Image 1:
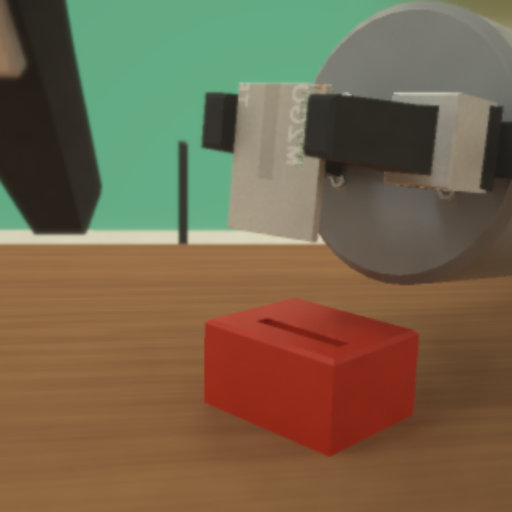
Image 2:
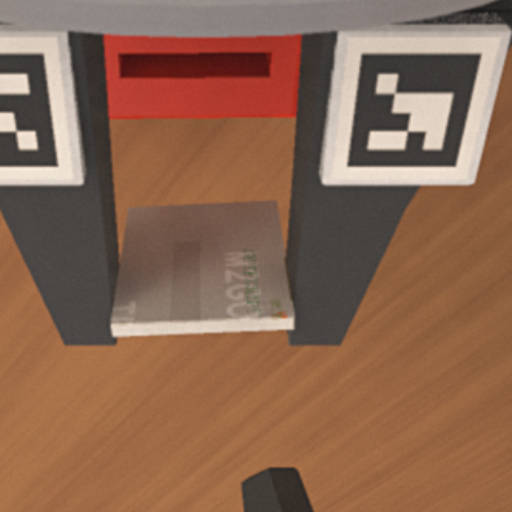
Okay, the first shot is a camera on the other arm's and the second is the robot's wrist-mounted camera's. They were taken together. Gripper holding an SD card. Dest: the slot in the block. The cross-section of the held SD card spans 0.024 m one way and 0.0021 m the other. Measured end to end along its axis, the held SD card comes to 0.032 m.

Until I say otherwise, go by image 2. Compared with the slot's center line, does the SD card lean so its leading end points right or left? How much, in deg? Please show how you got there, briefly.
Leading end at [202, 209]
30 mm back along its center line: [202, 318]
If it were straight, that would be at [207, 337]
The difference has a component of 4.1 px left
At about 7.44 px/mm, that's 4.1 / 7.44 = 0.6 mm
Its back end leans asin(0.6 / 30) = 1° that way, so its leading end points right
=> Right, 1 degree
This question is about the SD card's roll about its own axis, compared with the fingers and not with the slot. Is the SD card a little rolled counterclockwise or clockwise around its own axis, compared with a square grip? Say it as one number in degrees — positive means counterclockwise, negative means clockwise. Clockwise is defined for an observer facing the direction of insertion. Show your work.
Across its leading end, its midline runs from [129, 212] to [276, 205]
Square in the fingers, that would run from [128, 209] to [276, 209]
So it's rolled about 3° counterclockwise
=> 3
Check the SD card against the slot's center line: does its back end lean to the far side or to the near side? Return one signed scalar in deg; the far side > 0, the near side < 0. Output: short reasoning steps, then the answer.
If it were straight, the SD card would be seen about 35° from end-on
It's seen about 28° from end-on
Its back end leans 35 - 28 = 7° to the near side, so its leading end points to the far side
=> -7
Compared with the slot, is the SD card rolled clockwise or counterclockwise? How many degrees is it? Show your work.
Across its leading end, its midline runs from [129, 212] to [276, 205]
Matched to the slot, that would run from [128, 209] to [276, 209]
So it's rolled about 3° counterclockwise
=> Counterclockwise, 3 degrees
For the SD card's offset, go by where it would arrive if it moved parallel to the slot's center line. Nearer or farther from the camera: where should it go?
nearer
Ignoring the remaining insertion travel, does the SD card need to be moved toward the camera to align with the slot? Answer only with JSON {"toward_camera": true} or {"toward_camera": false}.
{"toward_camera": true}
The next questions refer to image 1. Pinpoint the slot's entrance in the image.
[301, 331]
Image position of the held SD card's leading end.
[270, 234]
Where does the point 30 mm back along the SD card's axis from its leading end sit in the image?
[283, 93]
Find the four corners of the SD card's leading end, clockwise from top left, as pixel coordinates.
[227, 228], [233, 228], [317, 242], [311, 242]
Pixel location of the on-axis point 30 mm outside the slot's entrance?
[306, 205]
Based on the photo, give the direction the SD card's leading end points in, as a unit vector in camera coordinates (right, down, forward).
[-0.10, 0.99, 0.13]
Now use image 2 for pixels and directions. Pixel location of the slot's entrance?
[195, 65]
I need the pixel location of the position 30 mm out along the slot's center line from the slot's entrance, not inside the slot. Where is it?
[198, 159]
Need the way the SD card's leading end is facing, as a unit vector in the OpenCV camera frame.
[0.00, -0.65, 0.76]
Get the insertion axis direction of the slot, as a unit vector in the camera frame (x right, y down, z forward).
[-0.02, -0.73, 0.68]
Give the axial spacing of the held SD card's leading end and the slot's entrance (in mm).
24.7 mm
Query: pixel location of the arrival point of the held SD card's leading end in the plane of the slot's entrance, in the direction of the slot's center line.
[199, 130]
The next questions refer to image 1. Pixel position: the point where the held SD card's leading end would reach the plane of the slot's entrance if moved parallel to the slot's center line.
[267, 343]
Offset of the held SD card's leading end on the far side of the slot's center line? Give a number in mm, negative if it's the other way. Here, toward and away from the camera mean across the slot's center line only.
-9.5
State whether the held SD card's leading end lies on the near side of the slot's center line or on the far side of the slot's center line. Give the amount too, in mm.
Near side, 9.5 mm
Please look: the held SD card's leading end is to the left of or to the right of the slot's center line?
Left
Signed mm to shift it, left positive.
-7.7 mm
